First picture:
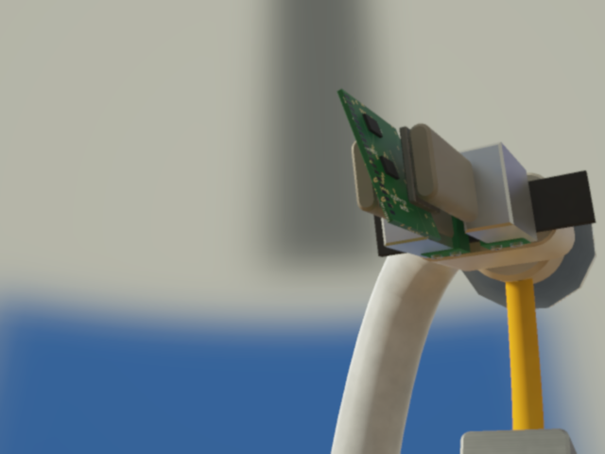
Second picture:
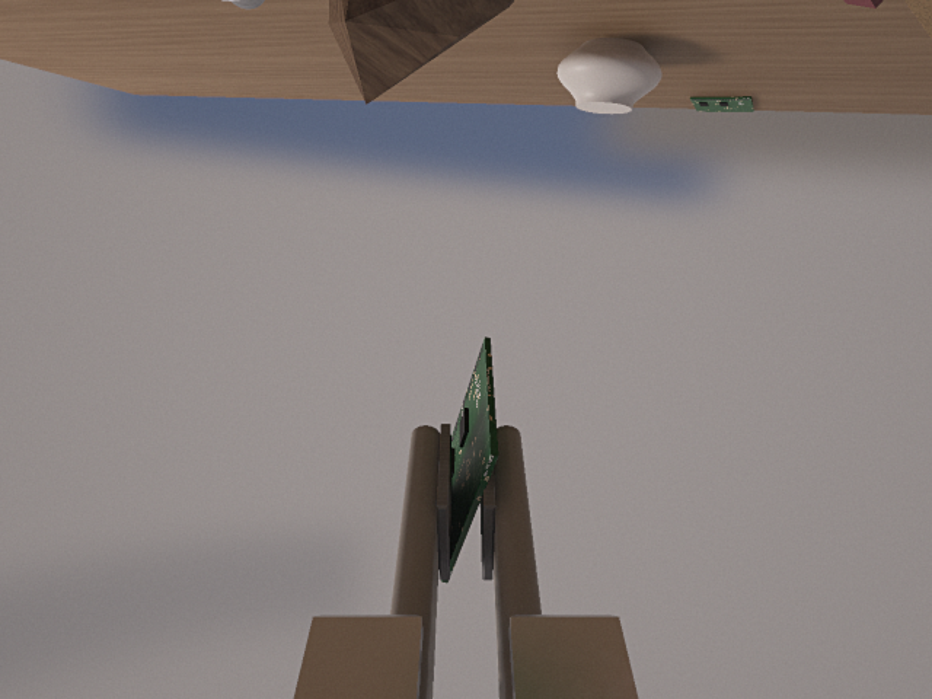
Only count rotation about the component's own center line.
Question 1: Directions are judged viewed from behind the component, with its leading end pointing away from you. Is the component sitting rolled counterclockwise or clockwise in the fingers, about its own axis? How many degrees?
15 degrees clockwise
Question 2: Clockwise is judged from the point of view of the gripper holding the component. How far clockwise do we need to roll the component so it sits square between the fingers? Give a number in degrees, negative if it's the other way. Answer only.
-15
